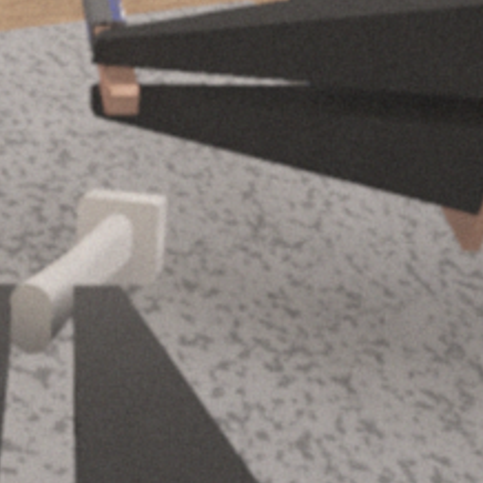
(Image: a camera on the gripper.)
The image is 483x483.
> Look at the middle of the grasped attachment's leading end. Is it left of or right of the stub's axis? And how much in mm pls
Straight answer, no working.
left, 6 mm

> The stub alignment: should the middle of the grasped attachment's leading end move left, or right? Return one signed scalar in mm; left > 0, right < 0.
-6
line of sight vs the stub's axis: 29°
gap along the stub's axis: 55 mm
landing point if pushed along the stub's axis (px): (105, 116)

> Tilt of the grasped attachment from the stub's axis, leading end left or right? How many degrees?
right, 15°

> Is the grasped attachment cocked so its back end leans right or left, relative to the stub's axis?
left

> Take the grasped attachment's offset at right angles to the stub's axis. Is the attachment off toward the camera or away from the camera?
away from the camera

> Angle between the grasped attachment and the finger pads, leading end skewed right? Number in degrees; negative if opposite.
17
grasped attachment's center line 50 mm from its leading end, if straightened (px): (154, 386)
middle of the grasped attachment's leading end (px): (126, 230)
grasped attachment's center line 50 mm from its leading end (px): (64, 288)
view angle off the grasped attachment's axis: 18°

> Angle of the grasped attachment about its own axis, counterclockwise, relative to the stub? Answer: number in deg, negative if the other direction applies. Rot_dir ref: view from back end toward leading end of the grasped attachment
2

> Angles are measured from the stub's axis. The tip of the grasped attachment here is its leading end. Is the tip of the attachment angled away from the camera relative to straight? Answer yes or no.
yes

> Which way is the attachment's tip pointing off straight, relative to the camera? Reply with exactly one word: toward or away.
away
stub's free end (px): (122, 103)
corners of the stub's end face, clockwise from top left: (110, 91), (136, 91), (134, 114), (109, 114)
